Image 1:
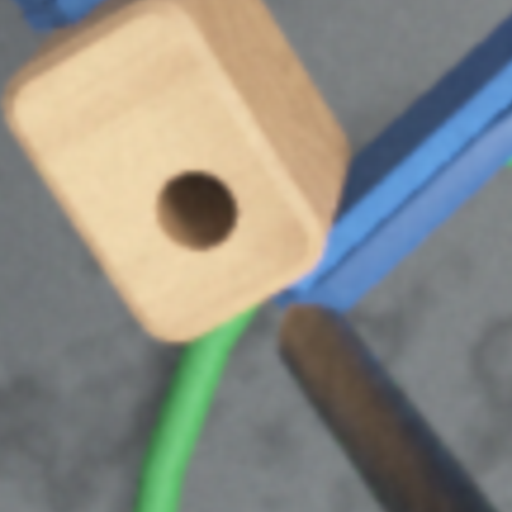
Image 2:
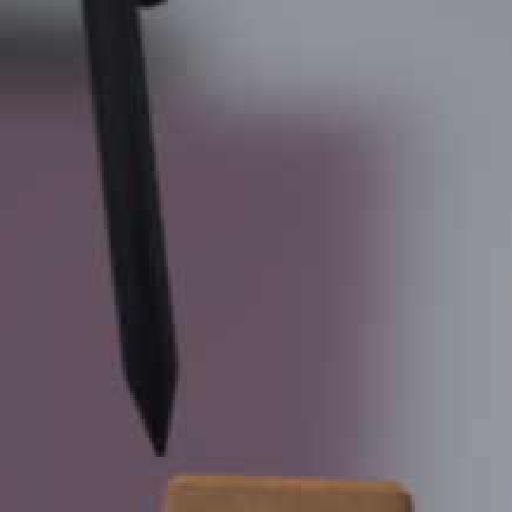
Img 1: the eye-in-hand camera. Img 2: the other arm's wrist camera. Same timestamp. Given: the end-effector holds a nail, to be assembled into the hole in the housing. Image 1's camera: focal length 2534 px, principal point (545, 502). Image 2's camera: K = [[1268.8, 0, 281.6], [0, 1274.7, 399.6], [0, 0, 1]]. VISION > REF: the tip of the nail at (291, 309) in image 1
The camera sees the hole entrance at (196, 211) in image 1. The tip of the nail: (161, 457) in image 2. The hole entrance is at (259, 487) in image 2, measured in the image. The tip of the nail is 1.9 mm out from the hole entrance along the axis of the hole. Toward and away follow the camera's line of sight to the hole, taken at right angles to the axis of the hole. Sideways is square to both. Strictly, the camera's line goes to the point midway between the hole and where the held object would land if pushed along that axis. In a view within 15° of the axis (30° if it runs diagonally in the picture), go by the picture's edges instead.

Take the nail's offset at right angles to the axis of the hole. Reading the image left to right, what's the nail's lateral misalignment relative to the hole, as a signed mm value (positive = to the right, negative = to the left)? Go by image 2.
-8.6 mm
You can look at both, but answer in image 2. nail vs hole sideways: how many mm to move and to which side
8.6 mm, right
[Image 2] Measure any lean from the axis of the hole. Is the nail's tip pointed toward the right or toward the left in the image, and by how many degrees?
Toward the right, 11°
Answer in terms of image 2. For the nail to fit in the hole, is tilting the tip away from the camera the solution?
No
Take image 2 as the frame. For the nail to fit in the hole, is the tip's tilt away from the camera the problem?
Yes
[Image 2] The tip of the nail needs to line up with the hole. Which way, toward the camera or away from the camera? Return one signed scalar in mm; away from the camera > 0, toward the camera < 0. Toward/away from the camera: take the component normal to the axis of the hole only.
0.6
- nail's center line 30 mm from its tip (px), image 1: (401, 460)
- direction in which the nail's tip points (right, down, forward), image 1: [-0.29, -0.34, 0.89]
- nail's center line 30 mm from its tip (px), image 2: (121, 107)
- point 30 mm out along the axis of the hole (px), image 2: (279, 162)
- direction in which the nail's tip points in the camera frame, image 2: [0.11, 0.99, 0.02]
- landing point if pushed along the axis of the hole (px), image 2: (159, 479)
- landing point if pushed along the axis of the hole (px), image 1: (294, 300)
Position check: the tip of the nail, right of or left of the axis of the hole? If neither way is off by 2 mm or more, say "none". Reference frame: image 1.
right
